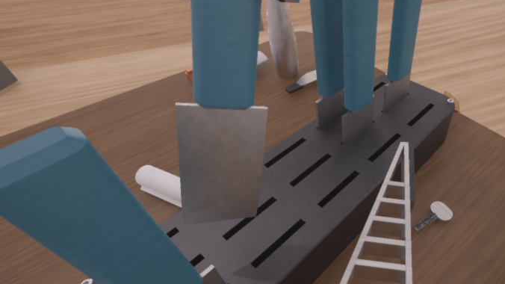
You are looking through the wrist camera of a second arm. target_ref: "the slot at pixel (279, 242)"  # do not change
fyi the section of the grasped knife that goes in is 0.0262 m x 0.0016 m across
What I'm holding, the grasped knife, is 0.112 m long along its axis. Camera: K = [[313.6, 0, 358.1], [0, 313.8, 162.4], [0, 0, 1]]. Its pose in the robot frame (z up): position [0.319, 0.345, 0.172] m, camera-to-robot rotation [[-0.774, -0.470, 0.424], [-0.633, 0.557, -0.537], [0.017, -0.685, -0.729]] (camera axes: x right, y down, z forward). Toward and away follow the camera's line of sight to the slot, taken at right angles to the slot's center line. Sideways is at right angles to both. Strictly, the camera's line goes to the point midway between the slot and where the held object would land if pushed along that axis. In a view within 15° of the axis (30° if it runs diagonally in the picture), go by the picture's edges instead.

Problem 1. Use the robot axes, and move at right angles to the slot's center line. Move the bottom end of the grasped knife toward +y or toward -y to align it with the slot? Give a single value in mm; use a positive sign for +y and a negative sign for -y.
-13
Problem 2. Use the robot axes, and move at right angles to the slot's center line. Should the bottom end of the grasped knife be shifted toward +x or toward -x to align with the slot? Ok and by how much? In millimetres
14 mm -x
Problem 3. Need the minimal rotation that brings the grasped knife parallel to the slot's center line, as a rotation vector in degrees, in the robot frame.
[-20, 0, 0]
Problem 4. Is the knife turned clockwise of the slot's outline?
Yes.
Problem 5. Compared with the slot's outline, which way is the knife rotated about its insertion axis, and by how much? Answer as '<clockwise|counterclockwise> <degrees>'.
clockwise 27
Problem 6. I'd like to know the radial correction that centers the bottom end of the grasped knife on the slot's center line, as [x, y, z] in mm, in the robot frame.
[-14.2, -12.6, 0.0]
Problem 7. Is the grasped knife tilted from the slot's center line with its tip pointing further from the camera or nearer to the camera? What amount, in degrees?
7 degrees nearer
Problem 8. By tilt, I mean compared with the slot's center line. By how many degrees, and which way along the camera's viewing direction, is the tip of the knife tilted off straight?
7° toward the camera
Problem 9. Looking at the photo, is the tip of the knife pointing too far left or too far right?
It's pointing too far left.
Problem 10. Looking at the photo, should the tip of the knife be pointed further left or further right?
It should be pointed further right.
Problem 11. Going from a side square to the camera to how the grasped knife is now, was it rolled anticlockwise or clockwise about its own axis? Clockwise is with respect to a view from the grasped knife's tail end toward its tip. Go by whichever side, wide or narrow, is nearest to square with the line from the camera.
Anticlockwise
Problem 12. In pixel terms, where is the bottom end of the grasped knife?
[221, 219]
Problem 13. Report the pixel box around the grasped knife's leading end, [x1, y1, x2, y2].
[184, 215, 255, 225]
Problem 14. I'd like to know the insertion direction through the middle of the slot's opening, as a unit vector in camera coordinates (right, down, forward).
[-0.02, 0.68, 0.73]
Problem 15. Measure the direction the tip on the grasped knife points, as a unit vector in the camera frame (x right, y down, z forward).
[-0.23, 0.84, 0.49]
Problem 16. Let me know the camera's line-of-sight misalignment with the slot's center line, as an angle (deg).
31
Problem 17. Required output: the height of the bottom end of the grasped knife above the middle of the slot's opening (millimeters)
18
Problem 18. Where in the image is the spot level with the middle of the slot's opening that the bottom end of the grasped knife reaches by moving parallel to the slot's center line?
[234, 243]
